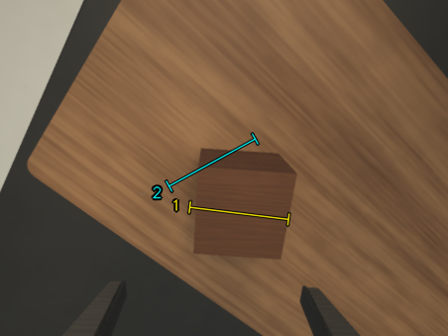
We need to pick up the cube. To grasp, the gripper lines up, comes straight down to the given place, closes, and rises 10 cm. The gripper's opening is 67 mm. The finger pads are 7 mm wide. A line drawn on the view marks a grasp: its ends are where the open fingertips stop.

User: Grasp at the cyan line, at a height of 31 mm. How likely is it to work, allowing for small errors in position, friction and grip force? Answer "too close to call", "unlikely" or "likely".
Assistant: unlikely
